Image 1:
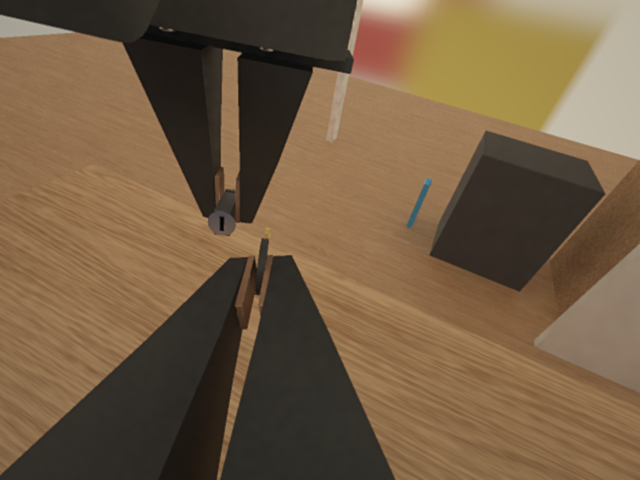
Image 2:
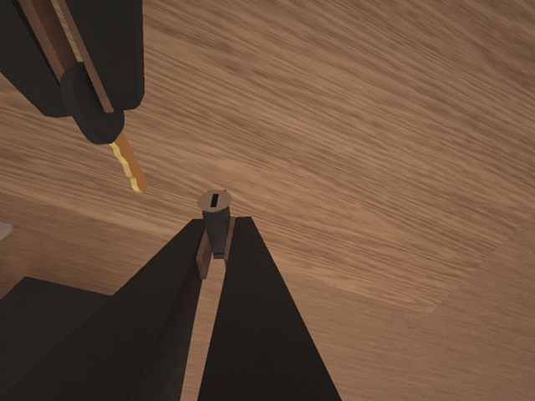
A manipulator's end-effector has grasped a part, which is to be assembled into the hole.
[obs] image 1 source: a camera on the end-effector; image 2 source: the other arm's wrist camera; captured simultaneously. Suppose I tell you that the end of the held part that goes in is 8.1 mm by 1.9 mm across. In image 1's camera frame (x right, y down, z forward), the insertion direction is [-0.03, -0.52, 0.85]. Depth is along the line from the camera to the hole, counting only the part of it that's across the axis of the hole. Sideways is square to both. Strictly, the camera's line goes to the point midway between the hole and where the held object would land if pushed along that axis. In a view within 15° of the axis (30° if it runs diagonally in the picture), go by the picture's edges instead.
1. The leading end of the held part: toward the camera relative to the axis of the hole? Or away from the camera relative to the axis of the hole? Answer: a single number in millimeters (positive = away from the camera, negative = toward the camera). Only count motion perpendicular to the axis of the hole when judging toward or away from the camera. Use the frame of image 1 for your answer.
-11
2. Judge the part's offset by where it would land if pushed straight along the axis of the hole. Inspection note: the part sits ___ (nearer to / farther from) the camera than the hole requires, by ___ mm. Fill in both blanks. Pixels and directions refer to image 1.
Nearer to, 11 mm
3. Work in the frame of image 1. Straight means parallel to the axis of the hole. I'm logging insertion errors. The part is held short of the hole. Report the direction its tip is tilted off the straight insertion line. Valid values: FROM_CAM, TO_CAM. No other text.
FROM_CAM
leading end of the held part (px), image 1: (267, 230)
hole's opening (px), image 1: (221, 223)
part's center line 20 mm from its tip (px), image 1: (264, 250)
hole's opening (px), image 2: (214, 200)
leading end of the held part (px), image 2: (143, 190)
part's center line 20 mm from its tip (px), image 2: (118, 143)
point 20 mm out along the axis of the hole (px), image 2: (205, 157)
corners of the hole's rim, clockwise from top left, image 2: (213, 194), (218, 193), (216, 207), (210, 207)
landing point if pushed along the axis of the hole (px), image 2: (151, 211)
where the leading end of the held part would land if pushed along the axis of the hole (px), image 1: (269, 221)
